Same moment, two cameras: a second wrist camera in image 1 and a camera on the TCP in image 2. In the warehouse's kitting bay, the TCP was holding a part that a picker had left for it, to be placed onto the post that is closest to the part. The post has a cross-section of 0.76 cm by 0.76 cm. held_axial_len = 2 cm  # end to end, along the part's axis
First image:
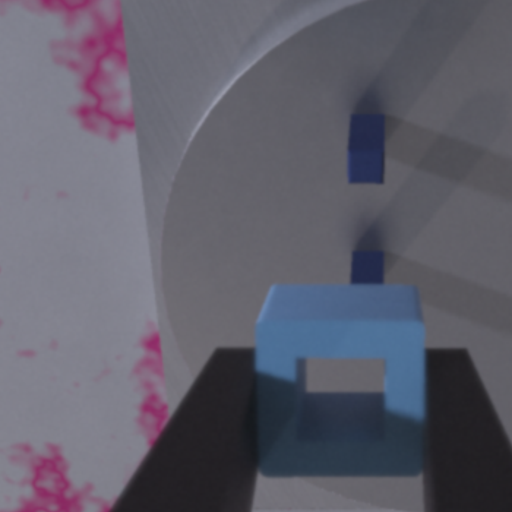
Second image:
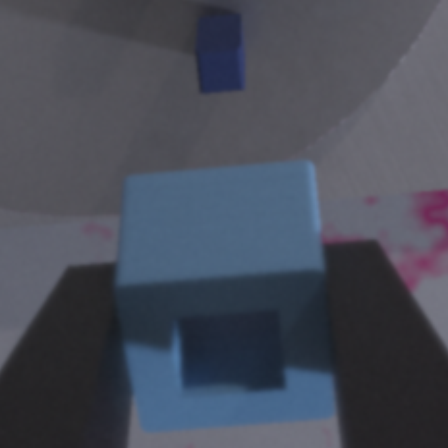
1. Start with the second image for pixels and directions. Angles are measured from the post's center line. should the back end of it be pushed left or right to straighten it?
left
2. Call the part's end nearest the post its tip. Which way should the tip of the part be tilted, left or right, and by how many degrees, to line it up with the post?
Right, 1.6 degrees
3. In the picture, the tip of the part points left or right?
left
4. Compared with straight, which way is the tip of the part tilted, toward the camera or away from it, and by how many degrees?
Toward the camera, 14.9°
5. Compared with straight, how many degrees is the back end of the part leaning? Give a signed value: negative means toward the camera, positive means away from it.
+14.9°
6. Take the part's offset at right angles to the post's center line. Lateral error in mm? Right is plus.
1.7 mm
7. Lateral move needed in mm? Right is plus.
-1.7 mm
